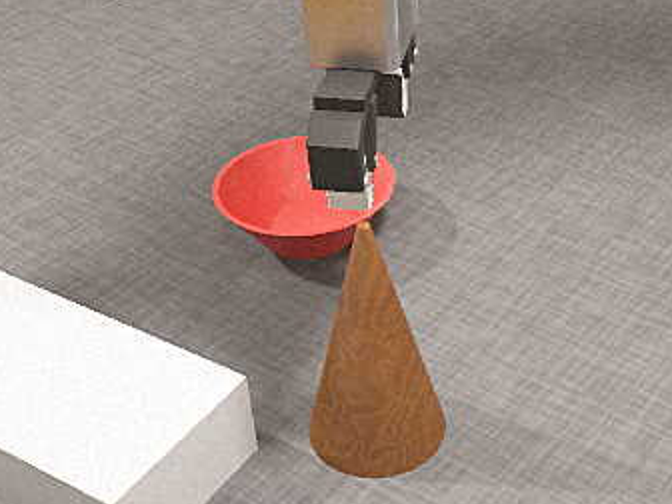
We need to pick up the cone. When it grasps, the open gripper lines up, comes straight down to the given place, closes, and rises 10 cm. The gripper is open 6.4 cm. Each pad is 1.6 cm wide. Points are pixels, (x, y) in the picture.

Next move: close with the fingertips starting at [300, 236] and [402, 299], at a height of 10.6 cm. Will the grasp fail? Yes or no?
Yes
